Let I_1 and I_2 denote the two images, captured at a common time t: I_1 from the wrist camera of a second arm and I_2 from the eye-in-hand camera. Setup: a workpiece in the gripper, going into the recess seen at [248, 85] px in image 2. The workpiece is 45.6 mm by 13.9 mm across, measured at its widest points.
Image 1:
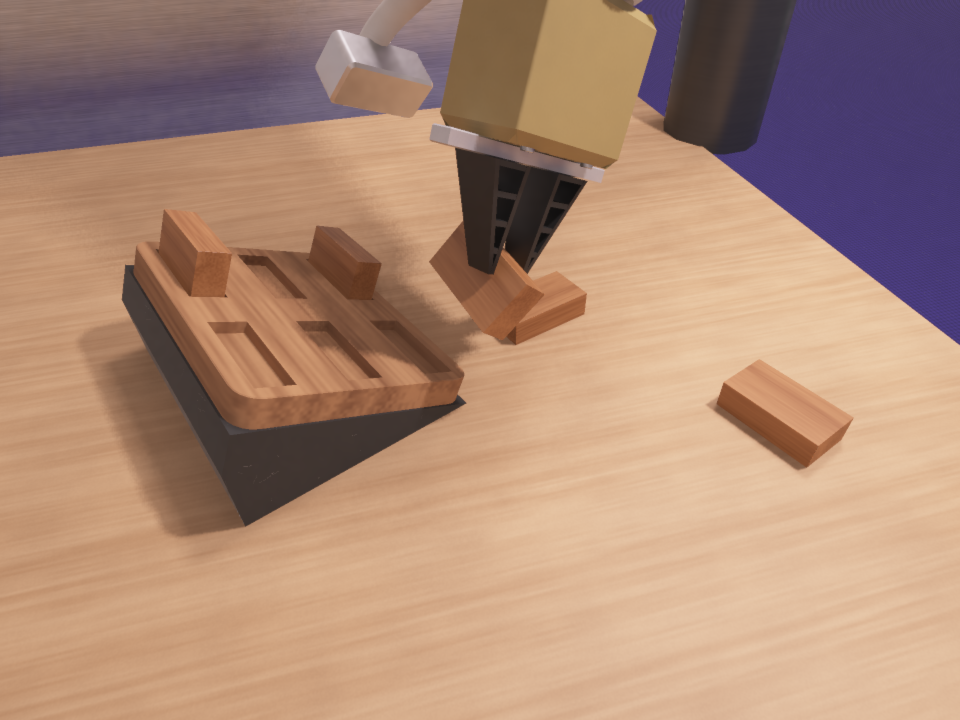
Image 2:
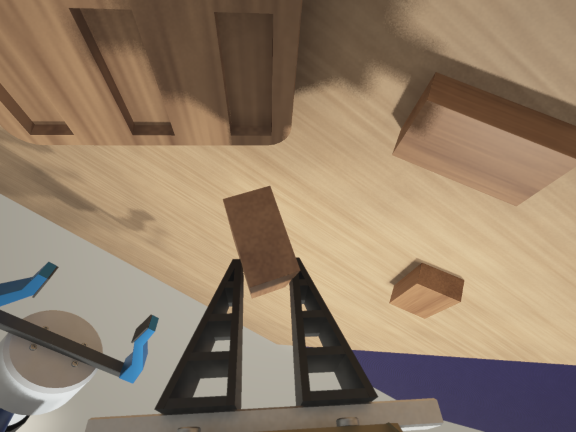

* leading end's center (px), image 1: [464, 300]
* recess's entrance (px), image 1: [409, 345]
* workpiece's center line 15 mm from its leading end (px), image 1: [488, 273]
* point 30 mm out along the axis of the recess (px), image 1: [428, 287]
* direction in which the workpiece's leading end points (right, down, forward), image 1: [-0.65, 0.70, 0.30]
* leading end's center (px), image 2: [248, 216]
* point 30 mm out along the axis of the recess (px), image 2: [247, 155]
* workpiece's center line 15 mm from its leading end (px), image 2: [261, 257]
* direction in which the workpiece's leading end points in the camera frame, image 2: [-0.33, -0.91, 0.25]
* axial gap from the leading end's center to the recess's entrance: 36.3 mm
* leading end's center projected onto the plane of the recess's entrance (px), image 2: [249, 137]
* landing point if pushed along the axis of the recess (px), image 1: [438, 373]
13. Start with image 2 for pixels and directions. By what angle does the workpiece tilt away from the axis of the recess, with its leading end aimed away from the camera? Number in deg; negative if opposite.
-11
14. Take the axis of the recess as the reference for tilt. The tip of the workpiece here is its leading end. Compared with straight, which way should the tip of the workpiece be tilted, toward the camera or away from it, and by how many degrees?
Away from the camera, 11°
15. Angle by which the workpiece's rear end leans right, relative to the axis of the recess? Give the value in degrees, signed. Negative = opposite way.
18
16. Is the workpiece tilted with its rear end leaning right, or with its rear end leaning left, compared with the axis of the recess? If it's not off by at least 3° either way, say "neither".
right
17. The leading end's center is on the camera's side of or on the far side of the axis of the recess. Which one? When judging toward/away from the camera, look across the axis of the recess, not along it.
far side
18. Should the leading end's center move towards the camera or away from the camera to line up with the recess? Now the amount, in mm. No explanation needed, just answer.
24.7 mm towards
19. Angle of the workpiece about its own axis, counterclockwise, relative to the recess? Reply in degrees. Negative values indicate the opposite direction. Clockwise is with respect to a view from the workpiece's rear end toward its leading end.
0
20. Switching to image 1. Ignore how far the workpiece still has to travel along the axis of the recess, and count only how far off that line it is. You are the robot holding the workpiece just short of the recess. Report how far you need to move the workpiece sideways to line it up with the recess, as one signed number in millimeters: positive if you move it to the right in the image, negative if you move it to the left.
-16.4 mm
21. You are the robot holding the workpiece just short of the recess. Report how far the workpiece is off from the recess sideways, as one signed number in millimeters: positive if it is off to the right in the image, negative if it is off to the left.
+16.4 mm
